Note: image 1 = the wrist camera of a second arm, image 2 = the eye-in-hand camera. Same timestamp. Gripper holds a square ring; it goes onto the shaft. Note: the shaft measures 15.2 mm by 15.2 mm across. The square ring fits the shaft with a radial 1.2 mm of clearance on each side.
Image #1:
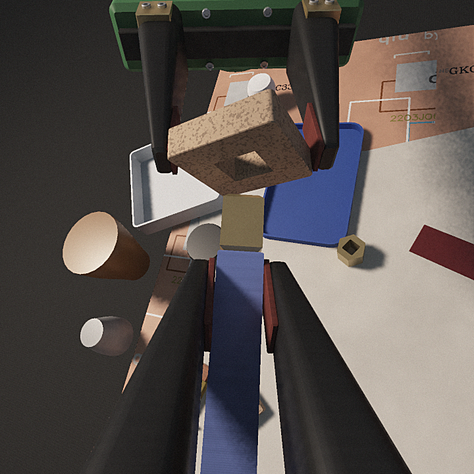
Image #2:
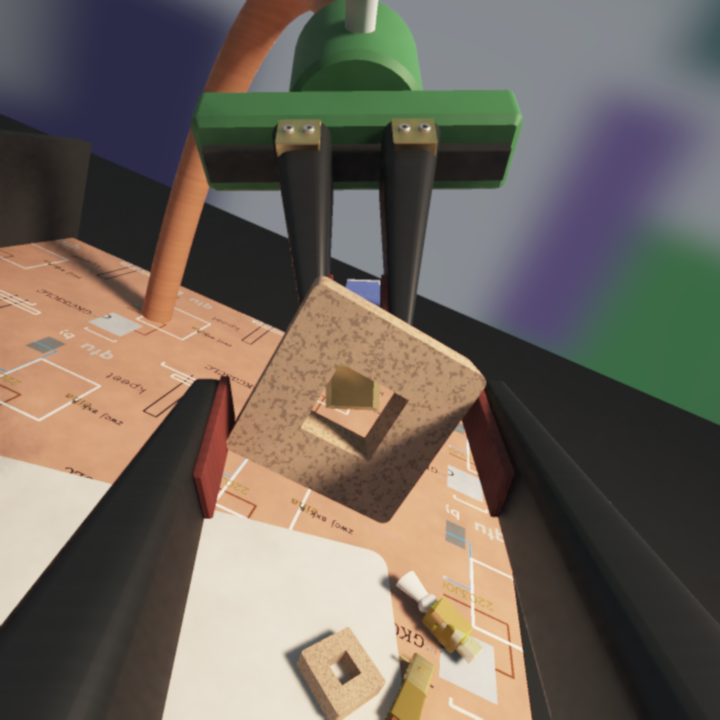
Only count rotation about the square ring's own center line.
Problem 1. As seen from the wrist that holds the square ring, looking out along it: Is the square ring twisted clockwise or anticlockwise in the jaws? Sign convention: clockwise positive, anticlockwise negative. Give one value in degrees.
29
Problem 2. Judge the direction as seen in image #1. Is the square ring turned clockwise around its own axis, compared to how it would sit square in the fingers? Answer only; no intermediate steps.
no
